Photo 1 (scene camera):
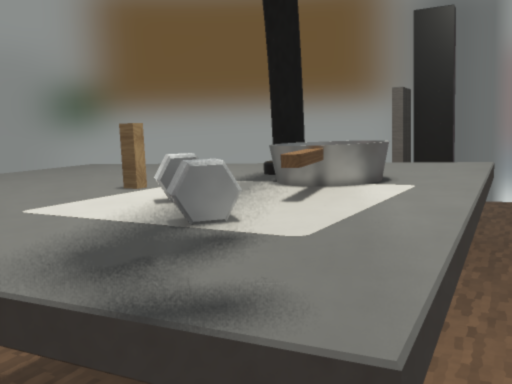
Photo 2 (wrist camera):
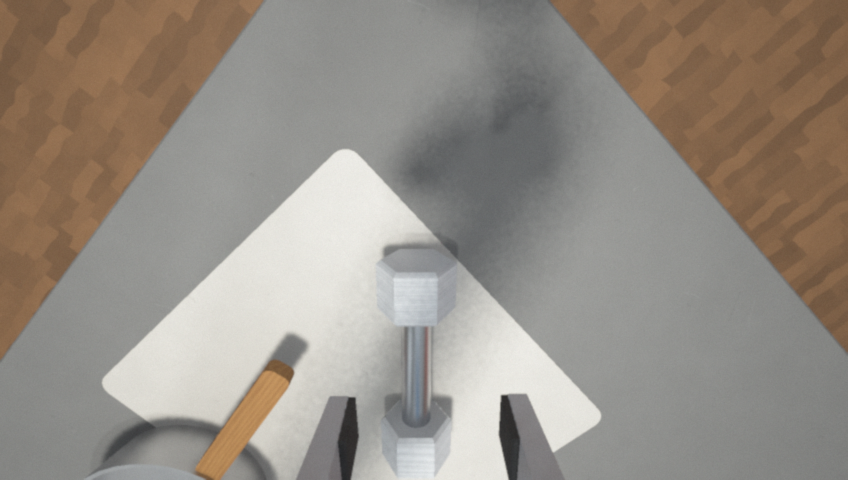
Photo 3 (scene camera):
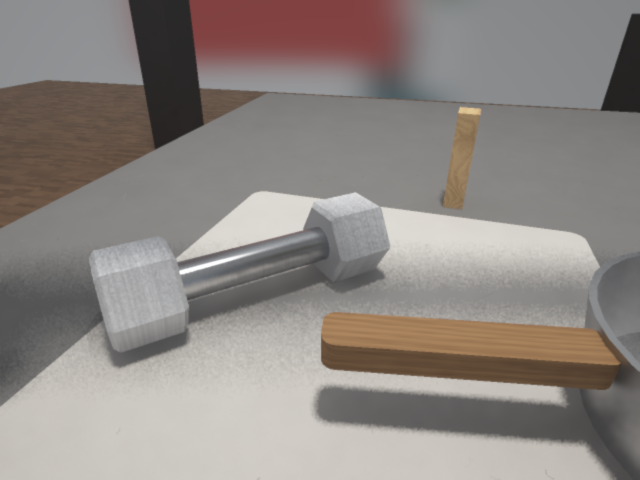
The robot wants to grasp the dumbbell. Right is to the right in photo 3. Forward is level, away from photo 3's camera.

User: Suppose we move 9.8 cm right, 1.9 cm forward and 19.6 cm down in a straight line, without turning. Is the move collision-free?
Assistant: No
